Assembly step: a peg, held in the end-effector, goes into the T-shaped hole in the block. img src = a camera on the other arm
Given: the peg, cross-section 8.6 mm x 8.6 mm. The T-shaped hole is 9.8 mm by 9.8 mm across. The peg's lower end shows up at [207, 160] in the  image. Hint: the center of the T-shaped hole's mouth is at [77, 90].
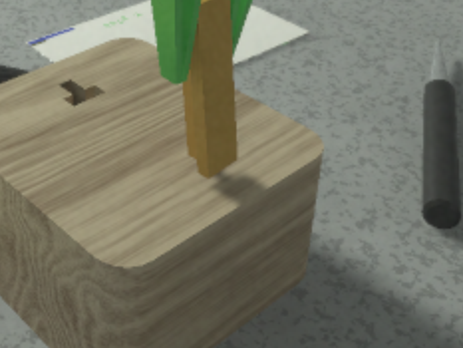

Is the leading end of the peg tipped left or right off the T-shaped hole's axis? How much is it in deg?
7° right

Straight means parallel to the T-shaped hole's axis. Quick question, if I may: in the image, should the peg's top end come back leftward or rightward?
It should come back 7° rightward.
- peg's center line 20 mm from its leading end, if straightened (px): [214, 75]

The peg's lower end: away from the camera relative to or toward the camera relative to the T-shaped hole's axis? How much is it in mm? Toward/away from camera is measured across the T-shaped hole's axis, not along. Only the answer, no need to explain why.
27.6 mm toward

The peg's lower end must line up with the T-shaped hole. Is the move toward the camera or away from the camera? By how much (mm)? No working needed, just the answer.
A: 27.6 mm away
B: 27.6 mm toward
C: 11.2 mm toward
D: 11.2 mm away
A

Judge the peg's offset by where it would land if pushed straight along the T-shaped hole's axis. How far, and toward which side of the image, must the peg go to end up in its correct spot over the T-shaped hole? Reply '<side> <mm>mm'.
left 29.1mm

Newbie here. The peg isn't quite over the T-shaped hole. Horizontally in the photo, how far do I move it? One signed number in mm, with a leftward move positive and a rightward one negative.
+29.1 mm
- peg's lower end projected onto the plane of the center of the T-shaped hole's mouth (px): [207, 168]
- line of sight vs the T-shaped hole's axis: 58°
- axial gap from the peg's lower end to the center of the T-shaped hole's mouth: 2.0 mm
